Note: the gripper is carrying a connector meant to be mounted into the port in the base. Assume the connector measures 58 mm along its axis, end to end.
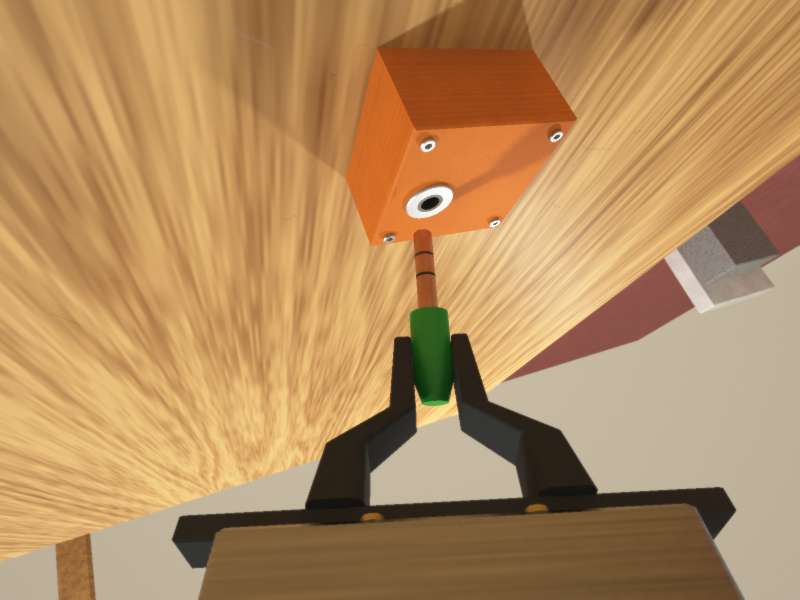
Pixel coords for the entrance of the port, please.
(430, 203)
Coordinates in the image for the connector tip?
(422, 232)
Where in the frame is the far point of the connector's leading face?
(423, 235)
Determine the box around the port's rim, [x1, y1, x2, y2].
[420, 196, 439, 209]
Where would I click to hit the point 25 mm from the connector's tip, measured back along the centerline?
(427, 299)
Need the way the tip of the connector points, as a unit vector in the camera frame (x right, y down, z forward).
[-0.05, -0.92, 0.39]
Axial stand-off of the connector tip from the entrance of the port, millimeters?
6 mm
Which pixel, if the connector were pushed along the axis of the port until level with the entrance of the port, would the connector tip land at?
(415, 217)
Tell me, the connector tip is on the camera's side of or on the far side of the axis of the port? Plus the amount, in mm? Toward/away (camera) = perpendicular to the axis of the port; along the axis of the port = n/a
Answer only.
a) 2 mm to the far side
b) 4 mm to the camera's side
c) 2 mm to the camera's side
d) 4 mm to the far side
d
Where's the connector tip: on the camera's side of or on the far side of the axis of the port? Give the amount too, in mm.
4 mm to the far side
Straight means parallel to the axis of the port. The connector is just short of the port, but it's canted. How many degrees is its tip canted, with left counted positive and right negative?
-16°
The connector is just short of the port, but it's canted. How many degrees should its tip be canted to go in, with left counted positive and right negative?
+16°
